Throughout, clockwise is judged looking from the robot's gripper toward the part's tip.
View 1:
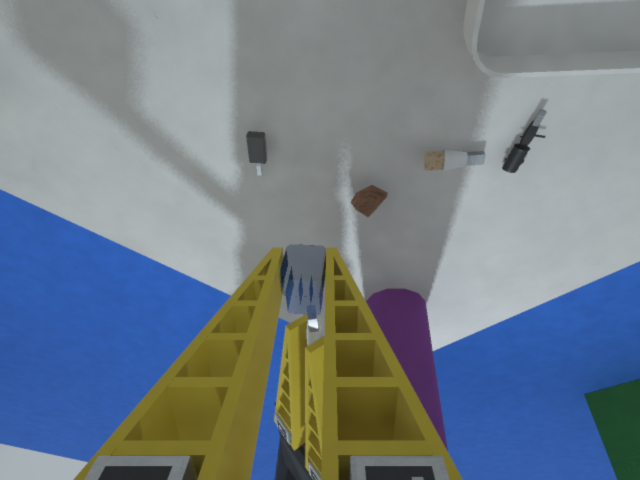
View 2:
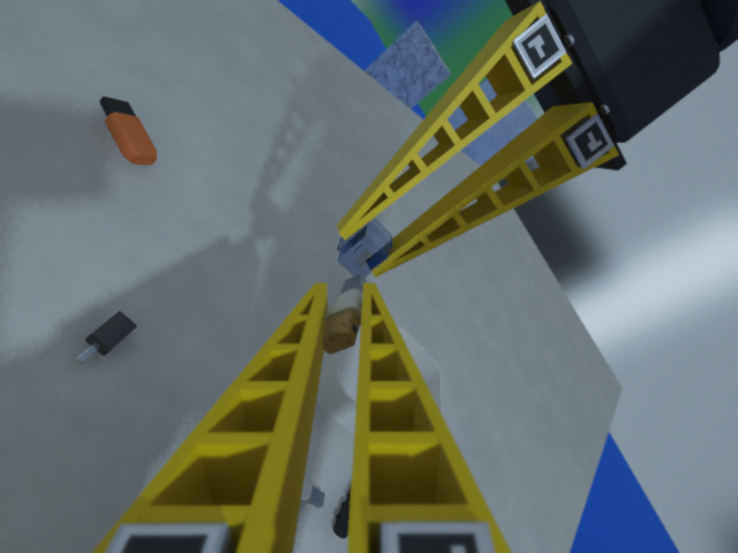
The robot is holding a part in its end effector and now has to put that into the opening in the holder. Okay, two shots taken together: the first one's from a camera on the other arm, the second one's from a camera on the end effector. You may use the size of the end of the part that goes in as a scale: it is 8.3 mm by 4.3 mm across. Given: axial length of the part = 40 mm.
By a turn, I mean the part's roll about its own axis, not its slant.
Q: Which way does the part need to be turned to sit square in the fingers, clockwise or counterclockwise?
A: Clockwise

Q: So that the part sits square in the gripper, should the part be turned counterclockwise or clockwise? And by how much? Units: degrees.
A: 31 degrees clockwise

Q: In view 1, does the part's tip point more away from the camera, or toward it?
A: Toward
